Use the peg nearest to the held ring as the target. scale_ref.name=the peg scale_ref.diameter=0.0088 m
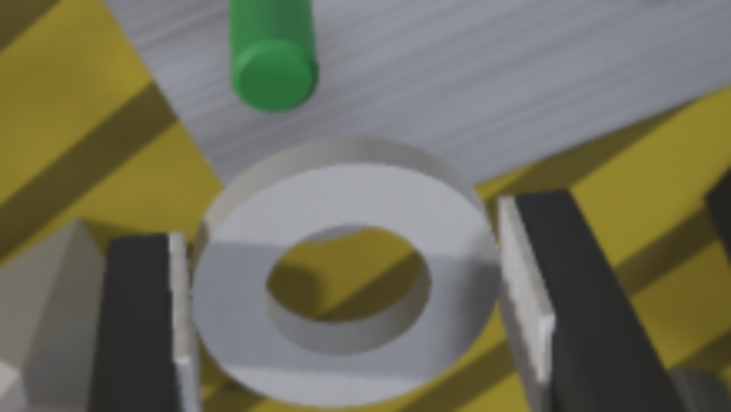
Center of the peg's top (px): [275, 81]
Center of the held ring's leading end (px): [342, 260]
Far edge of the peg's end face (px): [278, 110]
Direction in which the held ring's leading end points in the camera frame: [-0.13, -0.55, 0.83]
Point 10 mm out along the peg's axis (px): [279, 140]
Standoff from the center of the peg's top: 25.4 mm
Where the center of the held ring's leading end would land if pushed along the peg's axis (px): [324, 94]
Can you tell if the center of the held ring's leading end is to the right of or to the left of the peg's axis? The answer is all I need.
Right
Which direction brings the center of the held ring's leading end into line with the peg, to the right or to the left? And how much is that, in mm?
Left, 4.8 mm
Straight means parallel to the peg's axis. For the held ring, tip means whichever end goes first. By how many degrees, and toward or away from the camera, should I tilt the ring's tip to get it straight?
2 degrees, toward the camera.
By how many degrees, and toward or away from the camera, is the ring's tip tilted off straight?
2 degrees, away from the camera.
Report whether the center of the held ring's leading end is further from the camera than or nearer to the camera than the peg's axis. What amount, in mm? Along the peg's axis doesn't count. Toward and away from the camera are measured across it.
Further, 2.1 mm
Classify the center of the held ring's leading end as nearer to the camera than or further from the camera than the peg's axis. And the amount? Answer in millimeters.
Further, 2.1 mm
